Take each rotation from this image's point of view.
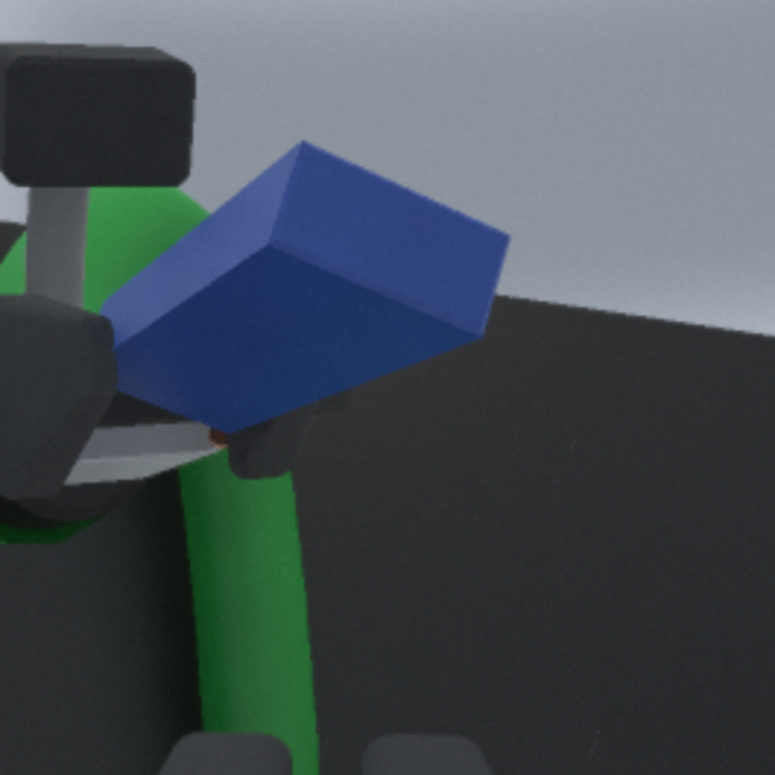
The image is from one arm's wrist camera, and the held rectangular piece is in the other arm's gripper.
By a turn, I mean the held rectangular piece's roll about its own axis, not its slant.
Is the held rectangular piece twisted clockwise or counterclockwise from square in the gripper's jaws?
clockwise

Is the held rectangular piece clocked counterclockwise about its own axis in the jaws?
no
